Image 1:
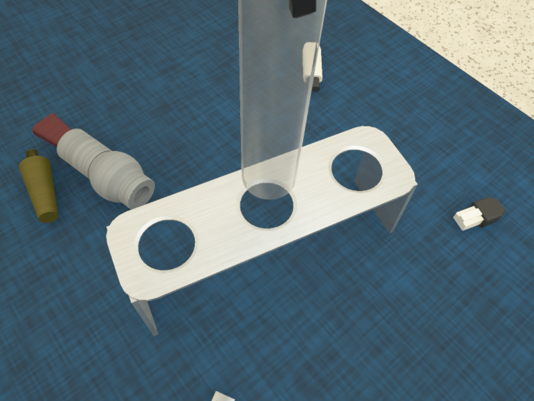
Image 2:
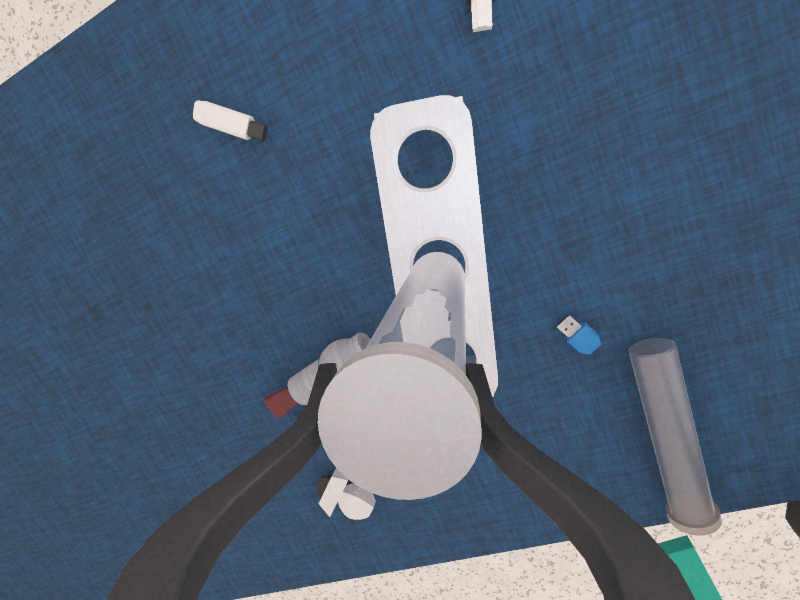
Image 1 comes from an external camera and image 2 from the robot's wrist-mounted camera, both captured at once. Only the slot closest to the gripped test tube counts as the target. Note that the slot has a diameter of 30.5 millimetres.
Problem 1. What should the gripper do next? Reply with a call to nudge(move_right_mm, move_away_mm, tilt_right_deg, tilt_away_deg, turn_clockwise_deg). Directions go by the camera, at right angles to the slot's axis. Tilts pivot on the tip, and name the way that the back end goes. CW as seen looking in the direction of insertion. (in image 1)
nudge(-0.7, 2.2, -1, 2, 0)
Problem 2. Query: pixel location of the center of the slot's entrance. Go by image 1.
(266,203)
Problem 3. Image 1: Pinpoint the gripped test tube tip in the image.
(269,176)
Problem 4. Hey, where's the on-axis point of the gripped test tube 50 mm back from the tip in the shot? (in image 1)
(273,112)
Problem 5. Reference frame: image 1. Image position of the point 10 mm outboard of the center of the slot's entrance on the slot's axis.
(267,194)
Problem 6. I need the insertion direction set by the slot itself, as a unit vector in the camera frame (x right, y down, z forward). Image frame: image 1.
[-0.02, 0.53, 0.85]
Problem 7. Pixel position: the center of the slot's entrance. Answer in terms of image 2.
(438,266)
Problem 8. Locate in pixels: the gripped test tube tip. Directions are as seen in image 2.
(437,278)
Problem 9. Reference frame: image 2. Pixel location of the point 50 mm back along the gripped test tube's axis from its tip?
(430,306)
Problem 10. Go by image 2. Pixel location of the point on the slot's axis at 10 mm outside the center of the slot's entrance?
(437,270)
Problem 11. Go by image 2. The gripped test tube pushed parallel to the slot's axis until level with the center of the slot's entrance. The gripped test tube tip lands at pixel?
(442,266)
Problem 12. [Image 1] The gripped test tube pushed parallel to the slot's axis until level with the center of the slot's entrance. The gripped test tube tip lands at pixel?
(267,207)
